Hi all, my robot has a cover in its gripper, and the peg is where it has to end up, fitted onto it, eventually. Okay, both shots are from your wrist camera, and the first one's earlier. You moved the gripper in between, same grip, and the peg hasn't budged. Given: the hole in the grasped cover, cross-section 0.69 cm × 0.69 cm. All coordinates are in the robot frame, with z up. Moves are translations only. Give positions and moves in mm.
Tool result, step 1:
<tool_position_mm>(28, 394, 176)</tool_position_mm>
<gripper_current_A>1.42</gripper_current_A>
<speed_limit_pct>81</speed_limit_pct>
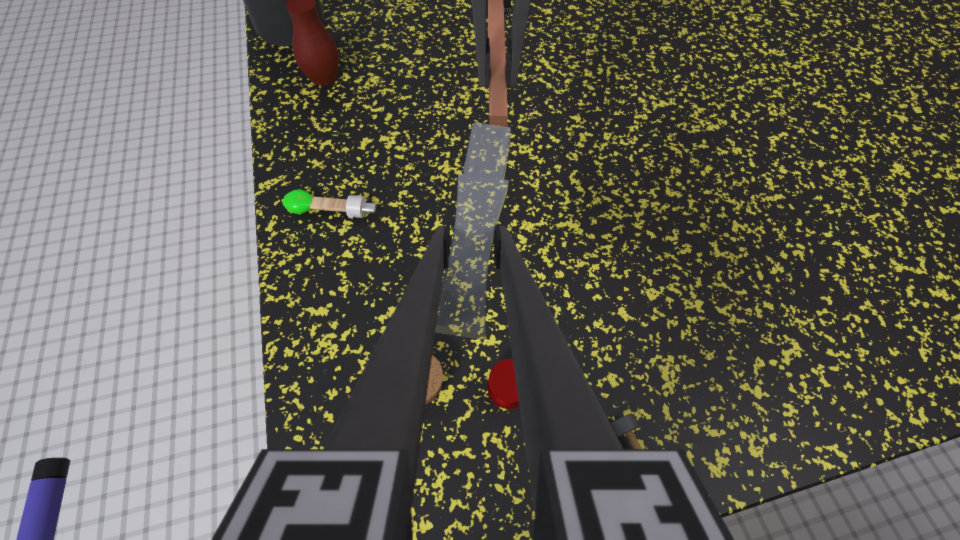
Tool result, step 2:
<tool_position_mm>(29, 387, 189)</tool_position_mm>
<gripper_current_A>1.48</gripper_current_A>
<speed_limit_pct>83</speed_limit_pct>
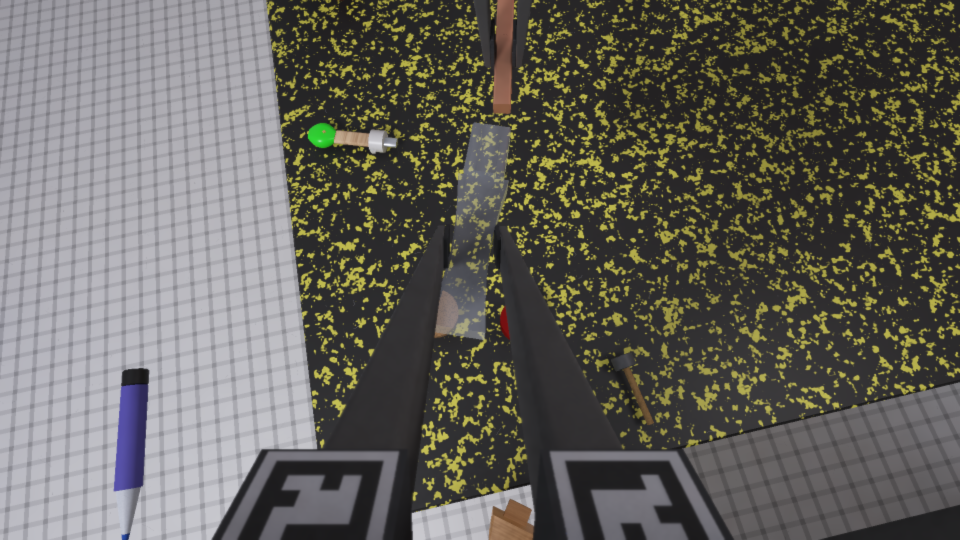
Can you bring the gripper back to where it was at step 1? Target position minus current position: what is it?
(-1, 7, -13)
